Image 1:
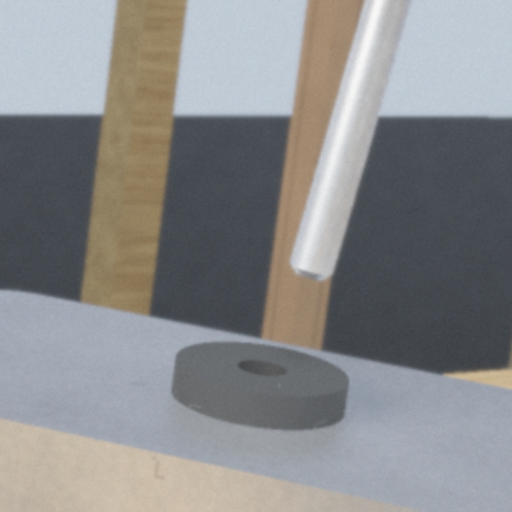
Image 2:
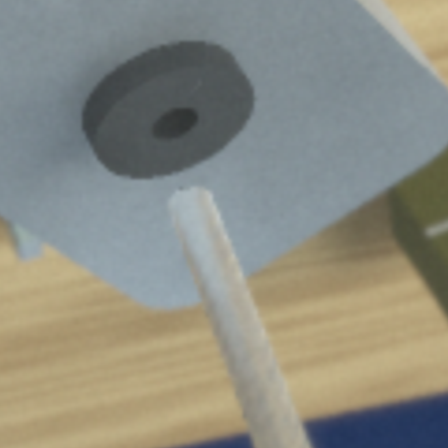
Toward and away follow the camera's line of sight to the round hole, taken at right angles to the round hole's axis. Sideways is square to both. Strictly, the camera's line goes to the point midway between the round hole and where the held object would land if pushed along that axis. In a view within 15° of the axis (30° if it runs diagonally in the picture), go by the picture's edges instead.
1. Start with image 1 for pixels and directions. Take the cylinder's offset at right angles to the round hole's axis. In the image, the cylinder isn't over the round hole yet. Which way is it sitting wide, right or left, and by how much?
Right, 3.4 mm

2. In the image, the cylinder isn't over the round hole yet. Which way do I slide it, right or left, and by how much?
Left, 3.4 mm

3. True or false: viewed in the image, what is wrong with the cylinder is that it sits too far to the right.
True

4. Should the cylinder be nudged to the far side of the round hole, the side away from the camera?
No

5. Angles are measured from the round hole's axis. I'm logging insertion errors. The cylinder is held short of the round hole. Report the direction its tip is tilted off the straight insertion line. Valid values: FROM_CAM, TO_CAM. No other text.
TO_CAM

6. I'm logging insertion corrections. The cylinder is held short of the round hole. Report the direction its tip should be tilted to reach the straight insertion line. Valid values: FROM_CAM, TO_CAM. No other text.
FROM_CAM

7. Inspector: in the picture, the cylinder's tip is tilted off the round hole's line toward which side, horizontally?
Left

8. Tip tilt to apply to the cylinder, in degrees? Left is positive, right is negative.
-8.2°

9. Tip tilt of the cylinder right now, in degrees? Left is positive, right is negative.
+8.2°
